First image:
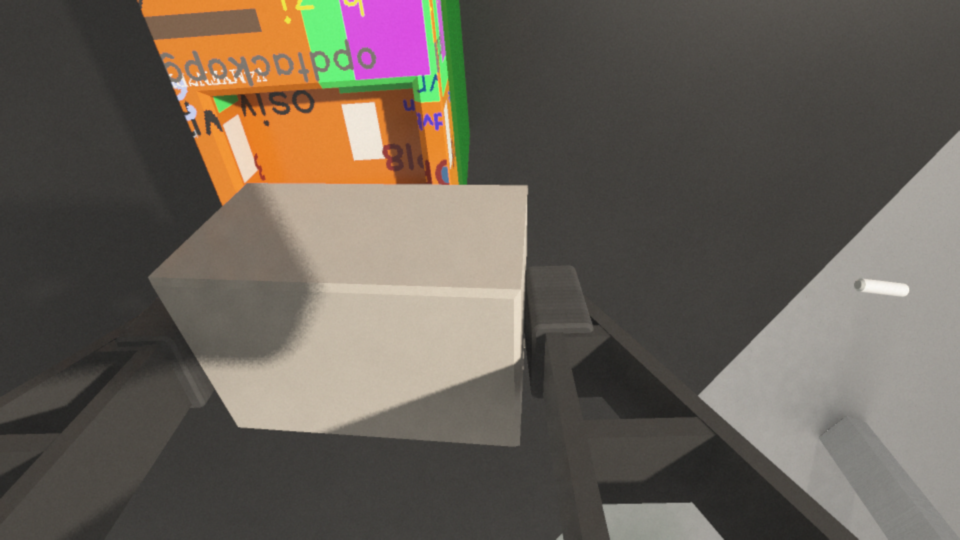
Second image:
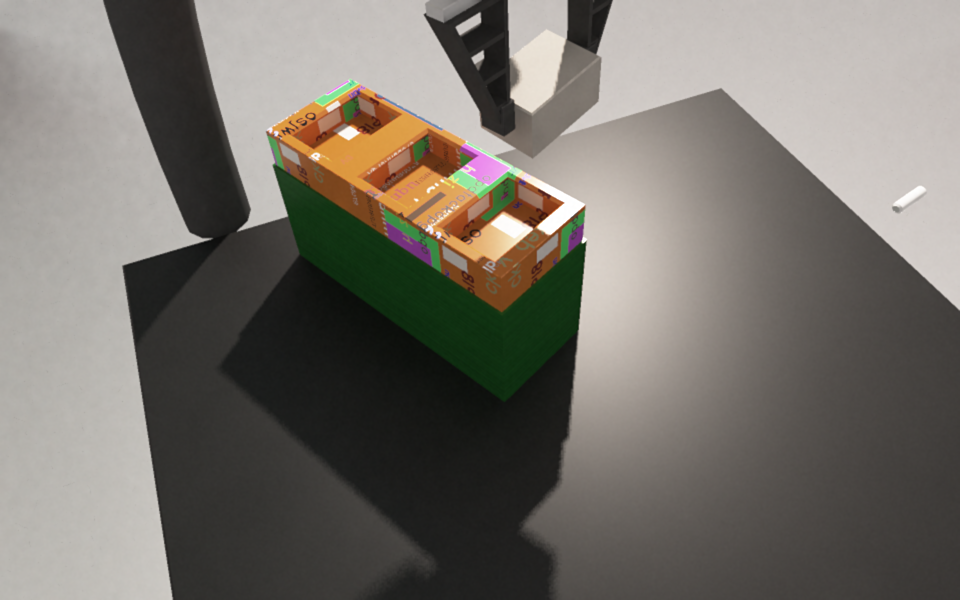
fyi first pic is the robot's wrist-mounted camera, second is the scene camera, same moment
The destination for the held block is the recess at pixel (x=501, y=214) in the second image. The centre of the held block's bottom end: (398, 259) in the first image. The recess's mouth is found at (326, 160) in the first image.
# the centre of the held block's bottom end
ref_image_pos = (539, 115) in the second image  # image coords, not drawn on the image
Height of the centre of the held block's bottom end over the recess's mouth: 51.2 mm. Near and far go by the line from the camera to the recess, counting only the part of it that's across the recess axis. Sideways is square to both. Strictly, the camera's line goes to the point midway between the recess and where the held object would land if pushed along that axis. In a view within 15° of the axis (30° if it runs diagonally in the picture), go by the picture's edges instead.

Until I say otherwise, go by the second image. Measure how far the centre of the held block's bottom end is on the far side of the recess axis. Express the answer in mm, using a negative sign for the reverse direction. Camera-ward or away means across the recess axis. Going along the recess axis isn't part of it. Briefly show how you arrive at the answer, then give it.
The second image: leading end at (539, 115), recess at (501, 214)
The first image: leading end at (398, 259), recess at (326, 160)
Let g be the gap along the axis, d the offset away from the second image's camera, and s the offset to the right in the second image
s ≈ 20.7 mm
In the second image it looks 50.4 mm out along the axis: 0.73 g + 0.68 d - 0.02 s = 50.4
In the first image it looks 7.9 mm out along the axis: 0.46 g - 0.88 d + 0.08 s = 7.9
Solving: g = 51.3 mm, d = 19.7 mm
Final answer: 19.7
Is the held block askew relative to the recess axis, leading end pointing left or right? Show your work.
Leading end at (539, 115)
30 mm back along its center line: (539, 69)
If it were straight, that would be at (541, 64)
The difference has a component of 1.8 px left
At about 2.05 px/mm, that's 1.8 / 2.05 = 0.9 mm
Its tail end leans asin(0.9 / 30) = 2° that way, so its leading end points right
Final answer: Right
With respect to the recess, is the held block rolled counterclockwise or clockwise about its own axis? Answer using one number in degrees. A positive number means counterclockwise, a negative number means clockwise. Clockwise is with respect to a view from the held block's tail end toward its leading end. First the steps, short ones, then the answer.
Across its leading end, its midline runs from (515, 101) to (565, 129)
Matched to the recess, that would run from (515, 102) to (565, 129)
So it's rolled about 1° clockwise
Final answer: -1
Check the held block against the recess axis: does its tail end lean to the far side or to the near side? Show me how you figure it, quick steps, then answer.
Leading end at (539, 115)
30 mm back along its center line: (539, 69)
If it were straight, that would be at (541, 64)
The difference has a component of 4.1 px to the near side
At about 1.16 px/mm, that's 4.1 / 1.16 = 3.5 mm
Its tail end leans asin(3.5 / 30) = 7° that way, so its leading end points to the far side
Final answer: Near side
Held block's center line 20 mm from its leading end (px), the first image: (370, 328)
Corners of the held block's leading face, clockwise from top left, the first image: (255, 185), (522, 187), (521, 323), (303, 314)
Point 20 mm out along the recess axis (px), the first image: (305, 189)
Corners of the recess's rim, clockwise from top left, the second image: (441, 226), (507, 174), (560, 203), (494, 259)
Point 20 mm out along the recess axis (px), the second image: (500, 186)
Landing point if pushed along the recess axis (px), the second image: (538, 190)
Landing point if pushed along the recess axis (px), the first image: (423, 164)
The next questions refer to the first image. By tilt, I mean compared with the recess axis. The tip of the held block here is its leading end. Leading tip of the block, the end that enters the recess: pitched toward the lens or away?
Toward the lens
